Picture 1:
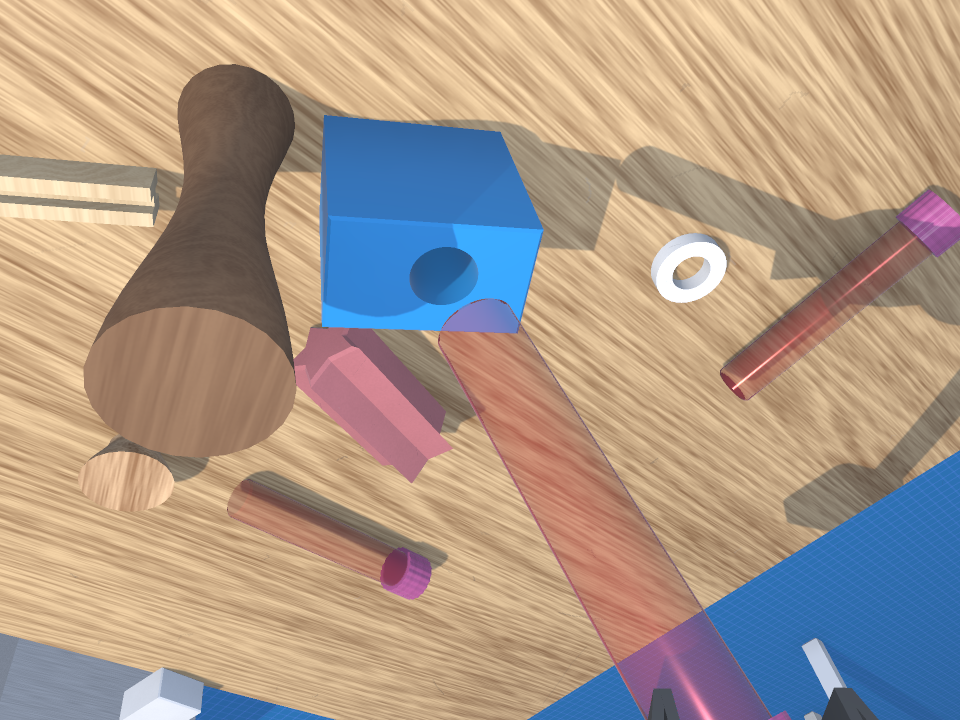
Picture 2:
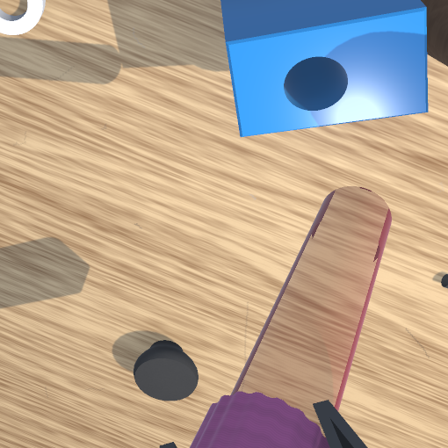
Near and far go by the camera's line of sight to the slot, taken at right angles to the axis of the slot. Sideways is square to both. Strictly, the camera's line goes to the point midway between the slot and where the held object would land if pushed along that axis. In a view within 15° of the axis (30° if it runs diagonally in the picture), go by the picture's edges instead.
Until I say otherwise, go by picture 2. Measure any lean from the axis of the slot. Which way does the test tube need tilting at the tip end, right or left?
Left

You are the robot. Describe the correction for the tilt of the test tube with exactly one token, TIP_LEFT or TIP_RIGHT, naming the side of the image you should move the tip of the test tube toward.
TIP_LEFT

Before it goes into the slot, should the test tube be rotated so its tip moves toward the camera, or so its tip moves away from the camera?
It should be rotated so its tip moves toward the camera.

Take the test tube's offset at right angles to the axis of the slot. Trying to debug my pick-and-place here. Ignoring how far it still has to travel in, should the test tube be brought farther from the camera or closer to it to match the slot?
Closer
